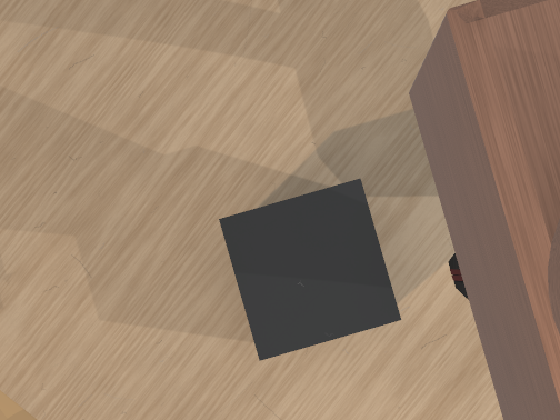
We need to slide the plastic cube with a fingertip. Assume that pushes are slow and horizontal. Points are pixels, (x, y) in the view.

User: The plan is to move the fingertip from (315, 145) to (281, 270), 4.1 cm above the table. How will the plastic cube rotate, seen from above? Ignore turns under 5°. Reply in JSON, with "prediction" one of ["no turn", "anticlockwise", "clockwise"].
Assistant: {"prediction": "anticlockwise"}
